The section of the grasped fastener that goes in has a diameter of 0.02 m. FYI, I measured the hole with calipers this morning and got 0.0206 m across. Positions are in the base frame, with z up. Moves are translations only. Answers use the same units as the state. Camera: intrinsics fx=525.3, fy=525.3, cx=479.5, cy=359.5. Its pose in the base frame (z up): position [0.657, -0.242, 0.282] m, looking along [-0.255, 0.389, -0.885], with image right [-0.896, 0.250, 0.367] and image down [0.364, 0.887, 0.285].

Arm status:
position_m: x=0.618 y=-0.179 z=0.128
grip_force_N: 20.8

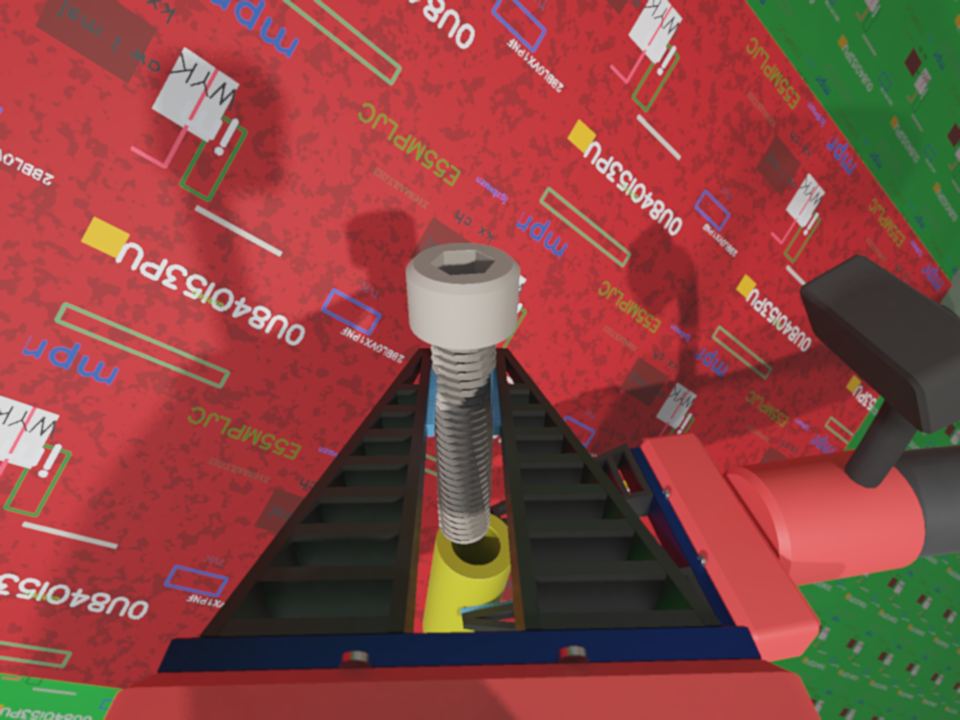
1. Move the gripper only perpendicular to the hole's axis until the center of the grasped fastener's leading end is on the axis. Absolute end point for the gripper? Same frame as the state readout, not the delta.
x=0.612 y=-0.177 z=0.129

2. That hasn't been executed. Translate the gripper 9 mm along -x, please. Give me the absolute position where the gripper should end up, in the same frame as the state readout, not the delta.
x=0.609 y=-0.179 z=0.128
